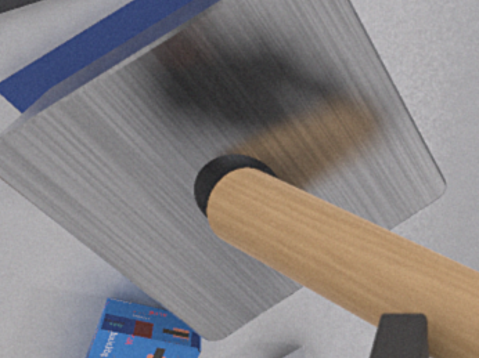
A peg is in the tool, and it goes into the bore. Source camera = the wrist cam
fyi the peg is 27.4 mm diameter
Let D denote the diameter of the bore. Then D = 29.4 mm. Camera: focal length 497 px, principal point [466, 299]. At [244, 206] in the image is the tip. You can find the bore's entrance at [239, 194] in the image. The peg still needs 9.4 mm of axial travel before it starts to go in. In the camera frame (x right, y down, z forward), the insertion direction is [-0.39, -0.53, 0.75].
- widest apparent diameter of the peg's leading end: 78 px
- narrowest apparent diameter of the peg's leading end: 65 px
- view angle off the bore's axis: 21.5 degrees
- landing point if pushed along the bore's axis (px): [242, 196]
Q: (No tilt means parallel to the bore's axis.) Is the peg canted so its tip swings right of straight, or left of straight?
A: Left
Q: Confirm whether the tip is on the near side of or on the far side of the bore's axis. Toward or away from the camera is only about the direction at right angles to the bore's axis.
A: far side
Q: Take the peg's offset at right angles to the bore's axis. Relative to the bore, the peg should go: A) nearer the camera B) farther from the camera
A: A
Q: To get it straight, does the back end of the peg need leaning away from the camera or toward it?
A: Toward the camera
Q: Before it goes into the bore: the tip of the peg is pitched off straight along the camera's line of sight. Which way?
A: Toward the lens
